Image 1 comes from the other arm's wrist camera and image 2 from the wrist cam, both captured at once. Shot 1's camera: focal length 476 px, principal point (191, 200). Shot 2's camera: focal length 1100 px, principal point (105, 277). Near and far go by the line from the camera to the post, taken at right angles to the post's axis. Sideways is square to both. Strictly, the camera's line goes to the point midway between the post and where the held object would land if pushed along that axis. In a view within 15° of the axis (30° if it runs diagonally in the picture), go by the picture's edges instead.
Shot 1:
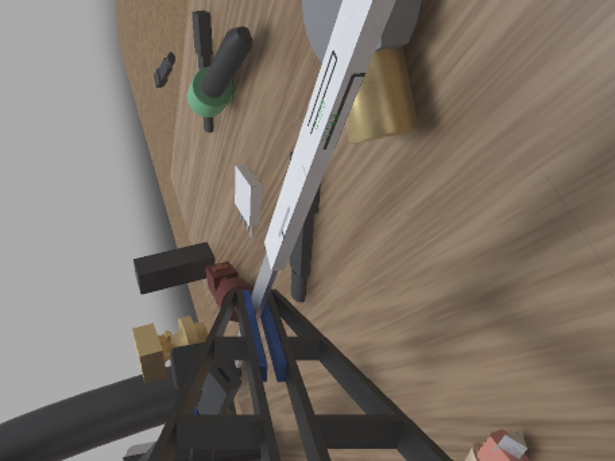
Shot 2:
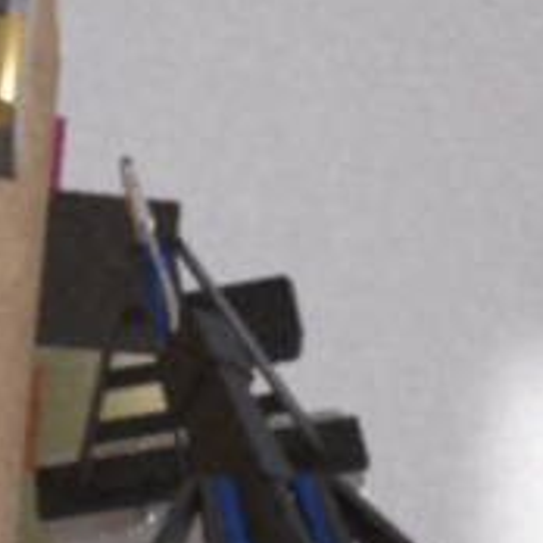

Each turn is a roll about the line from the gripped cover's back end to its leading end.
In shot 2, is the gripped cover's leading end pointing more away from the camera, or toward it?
away
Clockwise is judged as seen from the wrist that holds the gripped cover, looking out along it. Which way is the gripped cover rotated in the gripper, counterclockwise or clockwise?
clockwise
